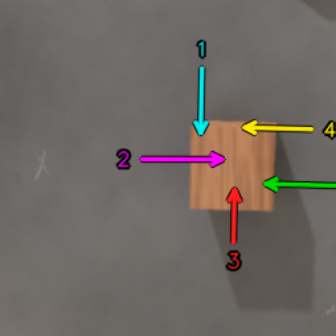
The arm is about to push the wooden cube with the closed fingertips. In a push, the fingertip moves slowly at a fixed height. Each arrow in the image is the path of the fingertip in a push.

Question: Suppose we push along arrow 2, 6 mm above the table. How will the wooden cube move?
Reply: It slides along with almost no turn.
